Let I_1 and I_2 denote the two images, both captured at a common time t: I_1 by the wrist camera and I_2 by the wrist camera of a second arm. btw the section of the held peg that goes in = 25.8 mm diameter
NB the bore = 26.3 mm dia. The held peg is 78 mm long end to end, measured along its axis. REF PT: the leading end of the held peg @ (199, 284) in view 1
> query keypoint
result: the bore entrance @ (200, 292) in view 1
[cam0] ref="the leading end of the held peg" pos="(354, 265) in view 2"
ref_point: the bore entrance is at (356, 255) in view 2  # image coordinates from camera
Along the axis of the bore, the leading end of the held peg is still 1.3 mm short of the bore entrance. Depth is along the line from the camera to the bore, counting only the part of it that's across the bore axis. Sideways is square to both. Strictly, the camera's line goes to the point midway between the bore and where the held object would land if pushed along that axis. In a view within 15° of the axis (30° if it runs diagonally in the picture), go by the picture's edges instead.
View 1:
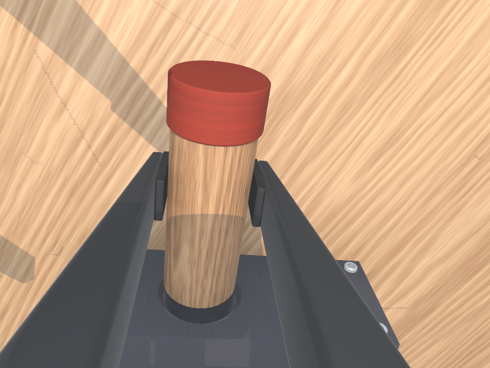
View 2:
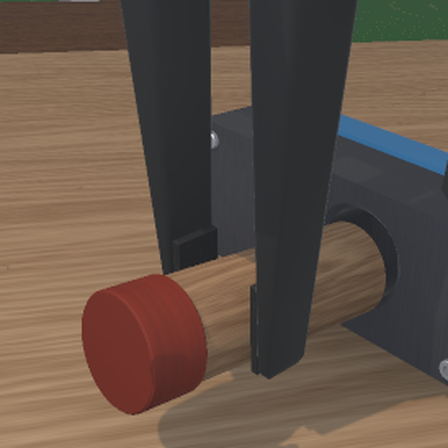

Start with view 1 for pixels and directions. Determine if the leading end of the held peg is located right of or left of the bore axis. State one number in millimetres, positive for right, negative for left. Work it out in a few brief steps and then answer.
Tip at (199, 284), bore at (200, 292)
Gap along the axis ≈ 1.3 mm
Pushed straight in, it lands at (199, 287)
Its miss has a component of 1.5 px left
Scale that way ≈ 2.75 px/mm
Offset = 1.5 / 2.75 = 0.5 mm
Answer: -0.5

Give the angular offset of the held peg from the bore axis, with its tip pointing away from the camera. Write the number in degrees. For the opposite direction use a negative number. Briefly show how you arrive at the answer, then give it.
If it were straight, the held peg would be seen about 49° from end-on
It's seen about 45° from end-on
Its rear end leans 49 - 45 = 4° toward the camera, so its tip points away from the camera
Answer: 4

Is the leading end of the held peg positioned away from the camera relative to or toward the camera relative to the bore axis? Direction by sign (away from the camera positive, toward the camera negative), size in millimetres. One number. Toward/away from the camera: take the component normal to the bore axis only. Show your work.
View 1: tip at (199, 284), bore at (200, 292)
View 2: tip at (354, 265), bore at (356, 255)
Let g be the gap along the axis, d the offset away from view 1's camera, and s the offset to the right in view 1
s ≈ -0.5 mm
In view 1 it looks 2.6 mm out along the axis: 0.75 g + 0.67 d = 2.6
In view 2 it looks 2.2 mm across the axis (down is positive): 0.75 d - 0.67 s = 2.2
Solving: g = 1.2 mm, d = 2.5 mm
Answer: 2.5

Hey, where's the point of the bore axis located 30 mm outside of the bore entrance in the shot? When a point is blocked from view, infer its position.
(206, 222)

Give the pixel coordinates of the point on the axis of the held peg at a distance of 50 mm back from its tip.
(211, 165)

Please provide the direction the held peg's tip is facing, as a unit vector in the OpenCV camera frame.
[-0.13, 0.85, 0.51]

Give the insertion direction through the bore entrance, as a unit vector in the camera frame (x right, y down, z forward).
[-0.12, 0.88, 0.45]

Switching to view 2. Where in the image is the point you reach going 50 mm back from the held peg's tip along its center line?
(214, 316)

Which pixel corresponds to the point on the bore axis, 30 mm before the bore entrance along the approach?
(277, 290)

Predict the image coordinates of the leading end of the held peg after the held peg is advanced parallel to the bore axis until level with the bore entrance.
(357, 264)

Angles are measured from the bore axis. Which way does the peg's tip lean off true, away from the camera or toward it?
Away

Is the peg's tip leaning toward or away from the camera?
It's leaning away from the camera.
